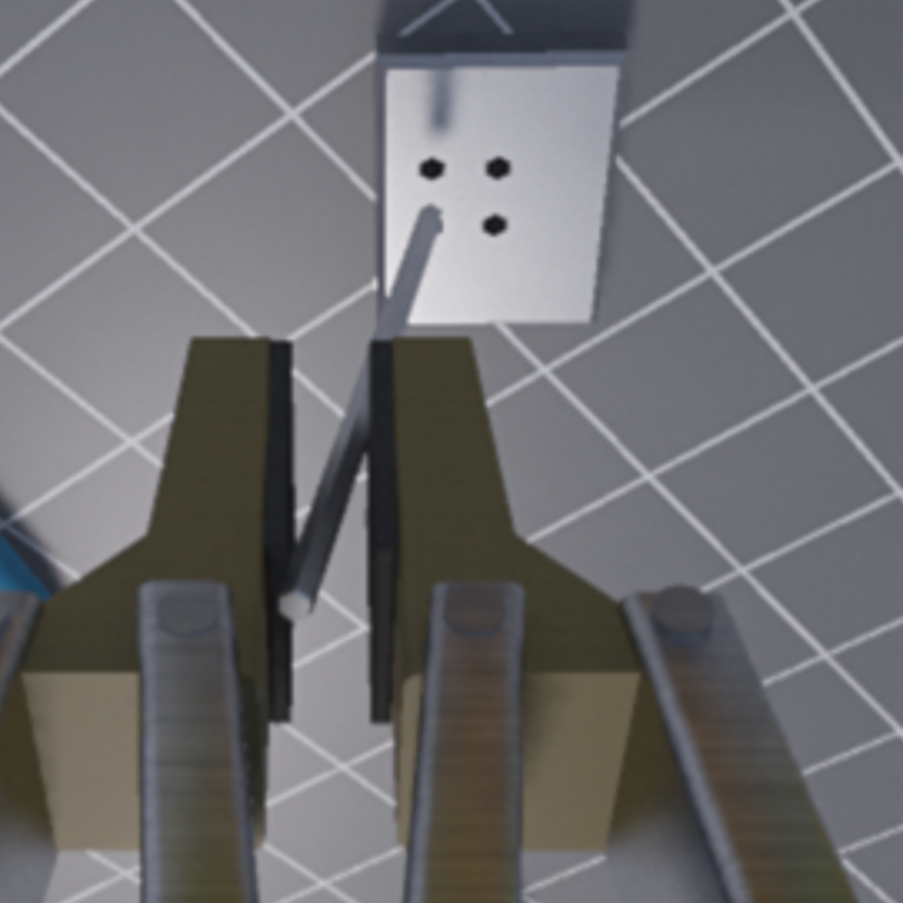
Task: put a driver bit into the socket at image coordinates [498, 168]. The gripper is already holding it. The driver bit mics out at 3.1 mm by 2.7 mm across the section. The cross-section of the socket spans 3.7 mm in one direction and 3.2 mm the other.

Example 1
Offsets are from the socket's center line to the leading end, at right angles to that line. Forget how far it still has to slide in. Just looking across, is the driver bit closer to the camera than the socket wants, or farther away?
farther away

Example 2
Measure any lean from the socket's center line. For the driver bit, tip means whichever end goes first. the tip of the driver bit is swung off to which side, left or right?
right

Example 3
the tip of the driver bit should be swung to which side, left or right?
left

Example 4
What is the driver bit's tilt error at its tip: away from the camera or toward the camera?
The tip is off by 13.5° away from the camera.

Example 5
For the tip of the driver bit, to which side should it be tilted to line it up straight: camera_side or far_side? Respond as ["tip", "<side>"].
["tip", "camera_side"]

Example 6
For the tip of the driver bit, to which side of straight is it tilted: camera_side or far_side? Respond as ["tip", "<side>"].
["tip", "far_side"]

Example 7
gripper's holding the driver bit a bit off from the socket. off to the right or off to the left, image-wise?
to the left

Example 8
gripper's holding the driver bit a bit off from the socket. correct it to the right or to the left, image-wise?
to the right
